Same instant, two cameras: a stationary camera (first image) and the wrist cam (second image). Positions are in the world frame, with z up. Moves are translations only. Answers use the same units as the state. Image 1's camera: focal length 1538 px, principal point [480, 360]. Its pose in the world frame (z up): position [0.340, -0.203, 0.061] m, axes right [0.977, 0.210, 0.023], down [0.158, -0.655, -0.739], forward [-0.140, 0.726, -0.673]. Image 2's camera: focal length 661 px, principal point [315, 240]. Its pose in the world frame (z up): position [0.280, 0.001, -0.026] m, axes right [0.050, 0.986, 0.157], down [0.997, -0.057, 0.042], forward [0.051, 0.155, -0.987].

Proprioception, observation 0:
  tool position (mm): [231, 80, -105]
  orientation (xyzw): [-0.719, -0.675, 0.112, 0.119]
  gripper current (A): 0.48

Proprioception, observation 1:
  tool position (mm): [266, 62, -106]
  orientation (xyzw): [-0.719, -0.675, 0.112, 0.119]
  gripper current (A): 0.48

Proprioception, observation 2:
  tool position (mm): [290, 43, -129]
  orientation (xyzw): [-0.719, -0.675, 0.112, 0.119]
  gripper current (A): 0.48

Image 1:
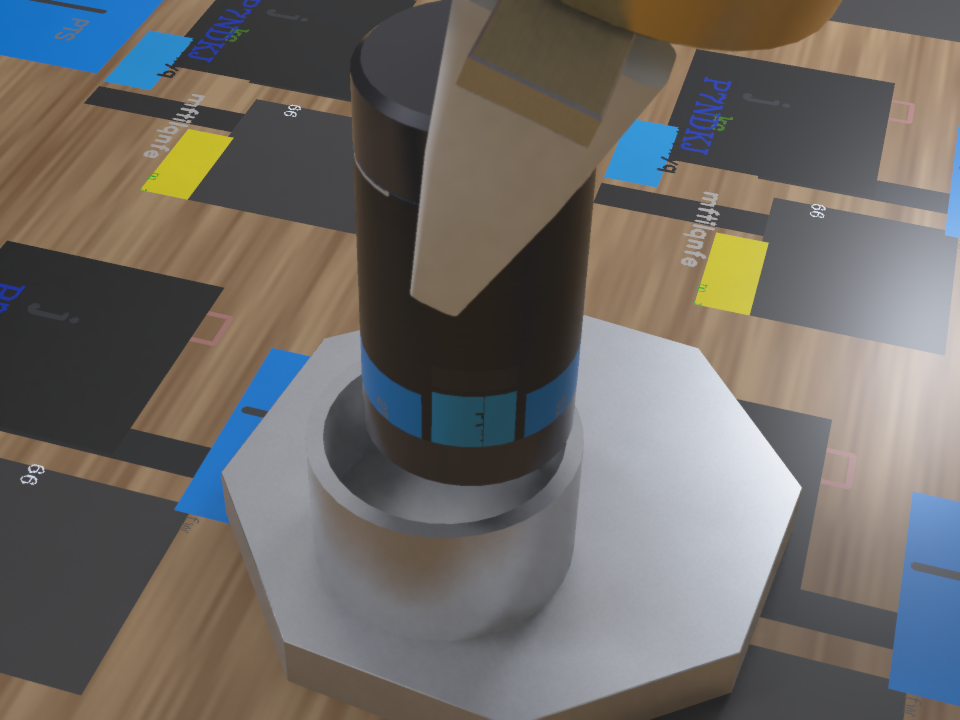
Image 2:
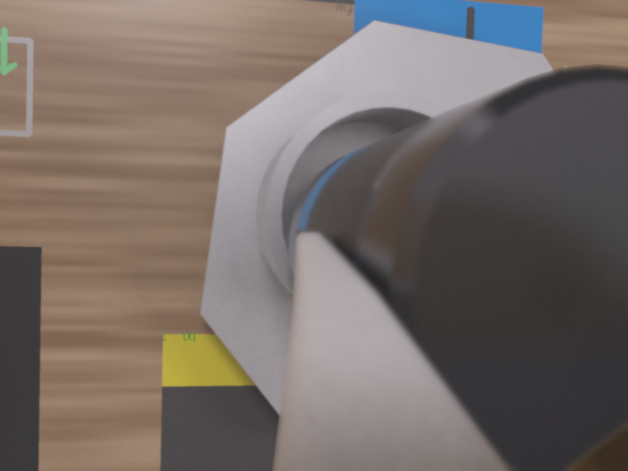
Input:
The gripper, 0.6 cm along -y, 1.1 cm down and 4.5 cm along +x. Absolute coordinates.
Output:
[335, 37, -140]
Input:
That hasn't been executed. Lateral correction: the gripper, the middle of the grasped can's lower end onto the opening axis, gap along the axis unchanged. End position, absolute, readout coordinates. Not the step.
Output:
[283, 48, -129]
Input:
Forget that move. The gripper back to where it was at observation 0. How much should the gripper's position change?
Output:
[-59, 37, 24]
